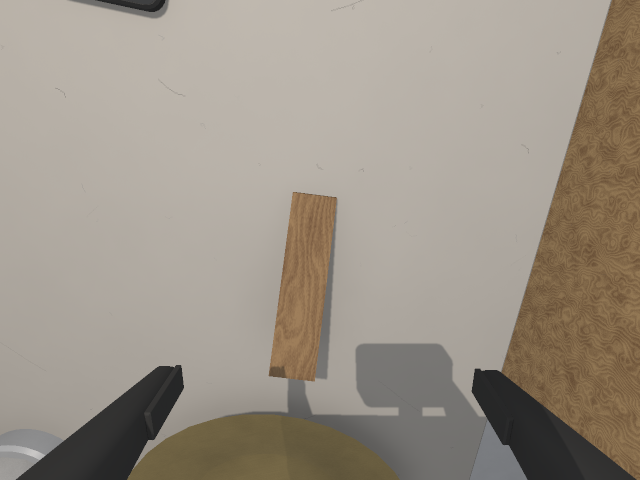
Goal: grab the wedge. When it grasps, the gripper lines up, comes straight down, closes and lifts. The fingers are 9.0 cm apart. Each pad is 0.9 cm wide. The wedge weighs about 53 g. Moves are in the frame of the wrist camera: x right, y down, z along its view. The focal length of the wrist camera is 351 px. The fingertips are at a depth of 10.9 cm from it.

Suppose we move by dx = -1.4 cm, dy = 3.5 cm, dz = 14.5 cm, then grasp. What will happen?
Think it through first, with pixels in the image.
Open fingertips: (242, 347) and (366, 348)
Their height above the table: 2.1 cm
Way in: clear.
The fingers overlap it by 2.5 cm from their tips.
Width at the pads: 3.0 cm
Once gripped, the pads press on it head-on.
Weight: about 53 g
Center of mass: (301, 302), 3.4 cm horizontally from the middle of where it's gripped
The pads can hold that.
Answer: It's held firmly, and lifts cleanly.
